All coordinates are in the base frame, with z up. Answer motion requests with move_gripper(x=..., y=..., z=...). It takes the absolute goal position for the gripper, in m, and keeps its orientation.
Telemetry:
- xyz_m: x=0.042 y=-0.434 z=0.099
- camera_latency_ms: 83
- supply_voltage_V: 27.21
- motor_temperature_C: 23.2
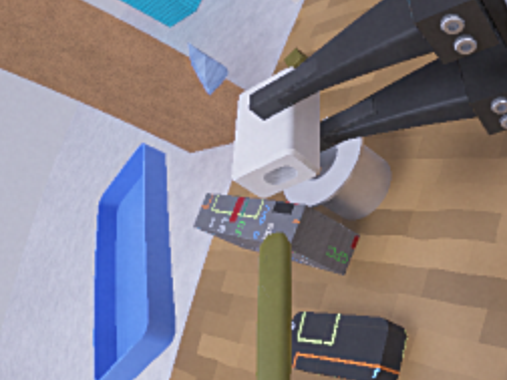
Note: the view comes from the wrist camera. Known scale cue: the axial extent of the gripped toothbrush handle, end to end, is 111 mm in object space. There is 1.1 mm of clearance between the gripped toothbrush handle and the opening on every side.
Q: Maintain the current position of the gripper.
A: move_gripper(x=0.042, y=-0.434, z=0.099)
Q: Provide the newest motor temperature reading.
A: 23.2 C
